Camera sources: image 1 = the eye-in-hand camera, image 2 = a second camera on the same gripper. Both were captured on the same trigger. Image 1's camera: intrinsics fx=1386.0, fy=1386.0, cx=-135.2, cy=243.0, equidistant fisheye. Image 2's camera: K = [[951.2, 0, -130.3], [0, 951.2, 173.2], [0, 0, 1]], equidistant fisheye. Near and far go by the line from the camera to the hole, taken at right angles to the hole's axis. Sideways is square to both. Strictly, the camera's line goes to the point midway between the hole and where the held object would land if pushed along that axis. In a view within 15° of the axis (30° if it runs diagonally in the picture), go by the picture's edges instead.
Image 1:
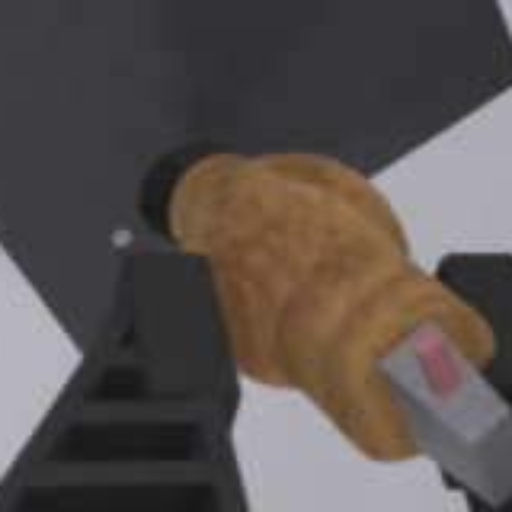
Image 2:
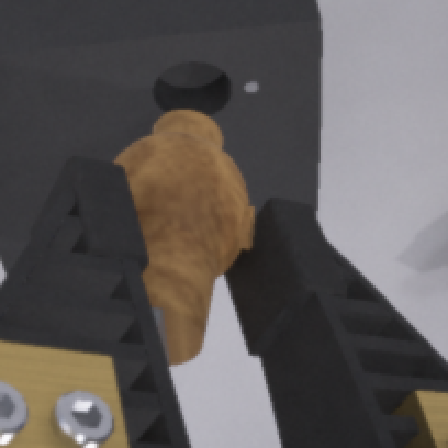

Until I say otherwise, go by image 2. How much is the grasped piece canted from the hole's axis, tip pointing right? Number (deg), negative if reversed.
11

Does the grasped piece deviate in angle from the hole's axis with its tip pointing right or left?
right

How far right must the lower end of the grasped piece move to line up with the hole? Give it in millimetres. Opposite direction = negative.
1

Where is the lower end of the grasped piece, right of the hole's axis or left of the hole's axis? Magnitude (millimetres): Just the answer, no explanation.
1 mm left

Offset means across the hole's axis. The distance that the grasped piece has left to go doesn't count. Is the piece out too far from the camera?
Yes

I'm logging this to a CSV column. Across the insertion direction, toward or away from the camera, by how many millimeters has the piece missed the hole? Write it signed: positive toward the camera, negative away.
-2
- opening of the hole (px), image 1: (193, 191)
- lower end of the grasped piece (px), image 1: (213, 199)
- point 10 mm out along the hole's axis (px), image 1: (227, 245)
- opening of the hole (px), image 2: (192, 91)
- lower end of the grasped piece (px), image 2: (188, 134)
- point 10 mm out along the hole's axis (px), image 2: (196, 143)
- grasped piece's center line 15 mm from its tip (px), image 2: (171, 215)
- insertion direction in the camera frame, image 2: [0.17, -0.76, 0.63]
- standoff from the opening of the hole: 6 mm
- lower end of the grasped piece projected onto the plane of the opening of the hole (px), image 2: (185, 103)
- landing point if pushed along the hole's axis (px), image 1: (193, 168)
